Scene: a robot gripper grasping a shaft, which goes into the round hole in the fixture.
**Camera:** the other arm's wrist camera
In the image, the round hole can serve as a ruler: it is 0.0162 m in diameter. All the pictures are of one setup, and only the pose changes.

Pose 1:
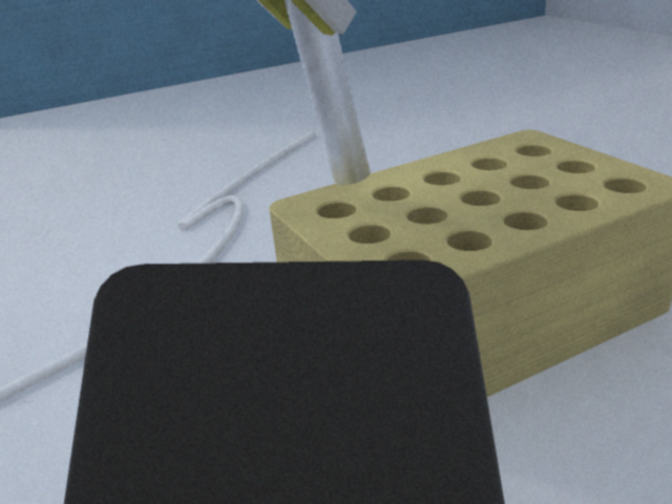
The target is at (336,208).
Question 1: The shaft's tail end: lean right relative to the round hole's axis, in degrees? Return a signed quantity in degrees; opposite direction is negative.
-9

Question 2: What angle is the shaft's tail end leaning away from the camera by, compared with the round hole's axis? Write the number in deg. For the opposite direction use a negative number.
-3

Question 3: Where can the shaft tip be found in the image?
(351,175)

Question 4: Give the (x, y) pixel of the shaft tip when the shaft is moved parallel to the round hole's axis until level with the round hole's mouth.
(353,201)

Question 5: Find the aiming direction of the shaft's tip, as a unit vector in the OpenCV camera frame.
[0.24, 0.83, 0.51]

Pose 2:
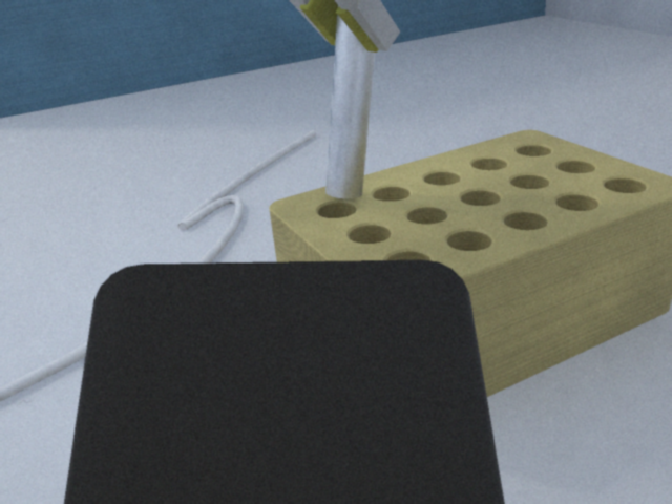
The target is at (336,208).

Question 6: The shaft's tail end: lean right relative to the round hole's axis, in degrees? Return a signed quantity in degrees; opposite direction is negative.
9

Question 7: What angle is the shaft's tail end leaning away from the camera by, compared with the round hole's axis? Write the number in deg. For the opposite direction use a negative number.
6

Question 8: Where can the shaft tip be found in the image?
(344,193)

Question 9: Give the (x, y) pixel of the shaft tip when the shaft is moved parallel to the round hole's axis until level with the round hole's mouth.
(344,198)

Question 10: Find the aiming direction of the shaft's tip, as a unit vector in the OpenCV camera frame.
[-0.07, 0.92, 0.39]

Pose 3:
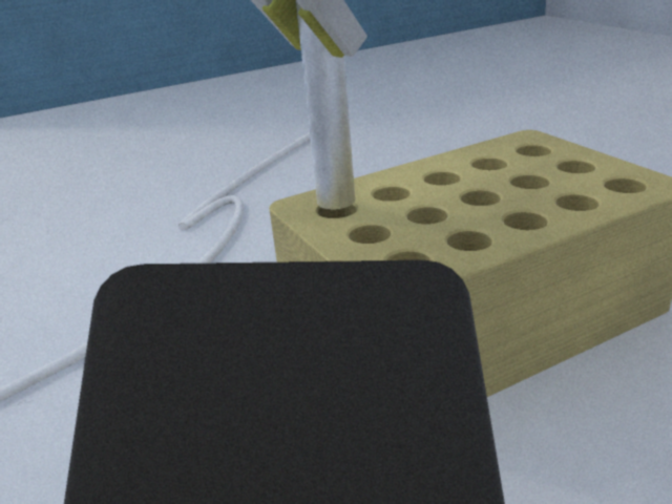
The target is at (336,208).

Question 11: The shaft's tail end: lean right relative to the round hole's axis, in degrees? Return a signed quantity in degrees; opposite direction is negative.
0

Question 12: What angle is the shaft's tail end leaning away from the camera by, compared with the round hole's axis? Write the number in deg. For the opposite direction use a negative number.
0

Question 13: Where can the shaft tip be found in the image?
(336,201)

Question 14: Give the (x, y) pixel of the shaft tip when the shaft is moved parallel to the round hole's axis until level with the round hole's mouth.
(336,208)

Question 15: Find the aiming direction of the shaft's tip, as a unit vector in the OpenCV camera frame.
[0.08, 0.87, 0.48]

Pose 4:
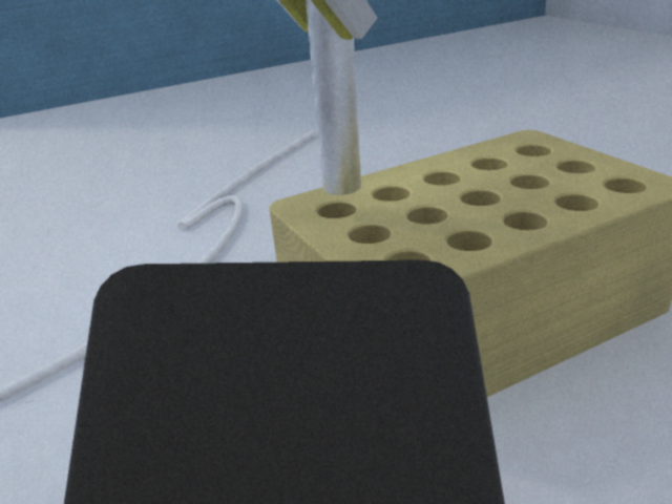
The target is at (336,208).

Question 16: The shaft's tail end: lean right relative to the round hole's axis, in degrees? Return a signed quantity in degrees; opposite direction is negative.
1

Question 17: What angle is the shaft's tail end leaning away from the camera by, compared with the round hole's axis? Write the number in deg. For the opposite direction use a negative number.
-5

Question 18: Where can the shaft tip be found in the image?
(341,185)

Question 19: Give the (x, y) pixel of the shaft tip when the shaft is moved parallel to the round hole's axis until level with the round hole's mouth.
(344,210)

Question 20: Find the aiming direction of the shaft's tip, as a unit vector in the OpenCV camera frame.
[0.07, 0.83, 0.55]

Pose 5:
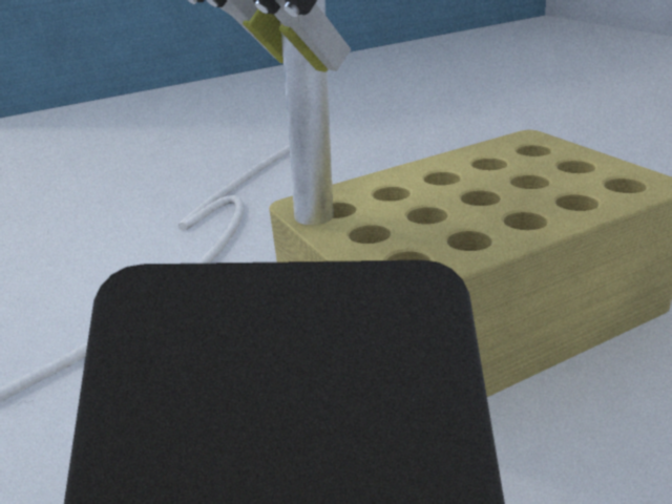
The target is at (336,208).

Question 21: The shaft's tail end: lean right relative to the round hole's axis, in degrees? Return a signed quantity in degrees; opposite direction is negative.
3

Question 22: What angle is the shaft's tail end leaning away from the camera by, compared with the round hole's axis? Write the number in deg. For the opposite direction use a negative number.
0

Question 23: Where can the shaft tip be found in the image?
(313,216)

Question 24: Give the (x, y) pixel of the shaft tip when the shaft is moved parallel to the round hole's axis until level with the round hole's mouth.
(314,218)

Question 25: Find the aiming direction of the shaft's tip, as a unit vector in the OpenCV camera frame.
[0.03, 0.88, 0.48]

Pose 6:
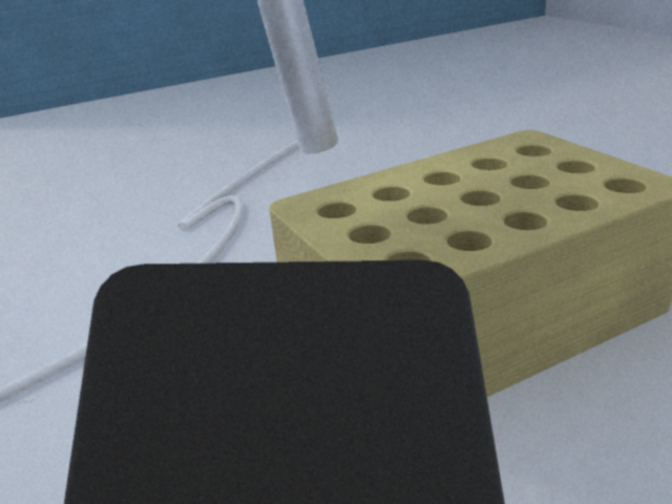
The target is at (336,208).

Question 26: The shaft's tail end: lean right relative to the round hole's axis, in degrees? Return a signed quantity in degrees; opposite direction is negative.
-9

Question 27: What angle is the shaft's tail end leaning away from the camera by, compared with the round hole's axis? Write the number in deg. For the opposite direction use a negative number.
-3

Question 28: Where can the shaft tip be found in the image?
(319,144)

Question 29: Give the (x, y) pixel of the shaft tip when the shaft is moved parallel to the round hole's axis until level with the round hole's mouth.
(325,208)

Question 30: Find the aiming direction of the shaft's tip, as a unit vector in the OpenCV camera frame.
[0.23, 0.83, 0.51]

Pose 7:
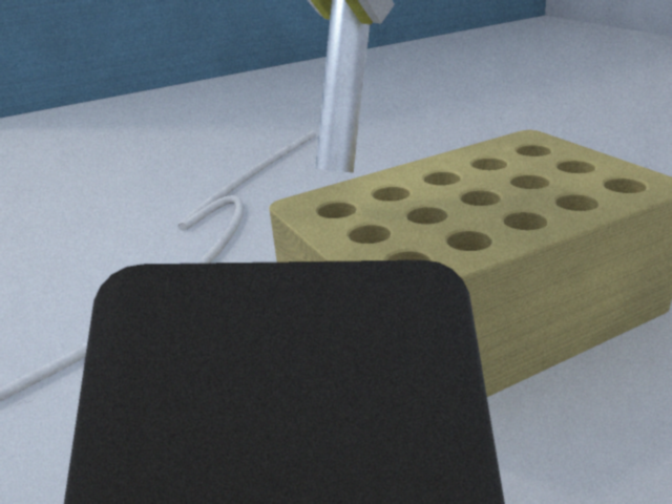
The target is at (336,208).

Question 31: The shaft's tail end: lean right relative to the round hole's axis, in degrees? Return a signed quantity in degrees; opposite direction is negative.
11

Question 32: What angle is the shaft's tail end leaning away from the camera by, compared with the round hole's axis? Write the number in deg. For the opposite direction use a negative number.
21

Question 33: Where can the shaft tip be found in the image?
(334,170)

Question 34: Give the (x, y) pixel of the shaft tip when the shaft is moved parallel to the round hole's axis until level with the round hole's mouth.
(337,206)

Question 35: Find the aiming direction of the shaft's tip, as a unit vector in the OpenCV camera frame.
[-0.10, 0.99, 0.13]

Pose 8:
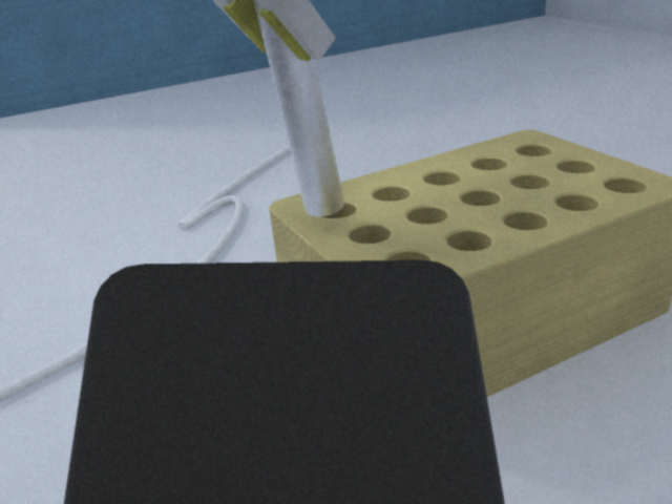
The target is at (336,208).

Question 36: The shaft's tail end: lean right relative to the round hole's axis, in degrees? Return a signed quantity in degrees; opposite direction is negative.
-6

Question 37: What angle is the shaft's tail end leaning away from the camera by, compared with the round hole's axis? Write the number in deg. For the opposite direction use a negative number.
-4

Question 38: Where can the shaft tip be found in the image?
(324,206)

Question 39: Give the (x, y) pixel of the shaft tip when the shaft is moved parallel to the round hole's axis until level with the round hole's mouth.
(326,223)

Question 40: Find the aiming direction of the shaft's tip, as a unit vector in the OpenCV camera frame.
[0.18, 0.82, 0.54]
